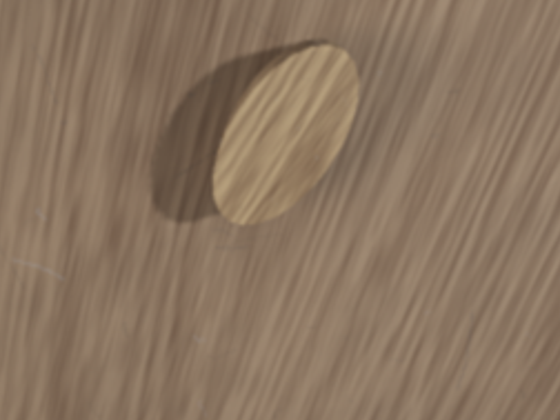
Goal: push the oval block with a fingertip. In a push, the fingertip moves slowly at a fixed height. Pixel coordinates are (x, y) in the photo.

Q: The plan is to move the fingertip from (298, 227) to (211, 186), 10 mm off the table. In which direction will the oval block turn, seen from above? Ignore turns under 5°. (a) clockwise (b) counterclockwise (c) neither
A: a

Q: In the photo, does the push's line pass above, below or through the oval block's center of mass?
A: Below it

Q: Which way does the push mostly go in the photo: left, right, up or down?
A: left
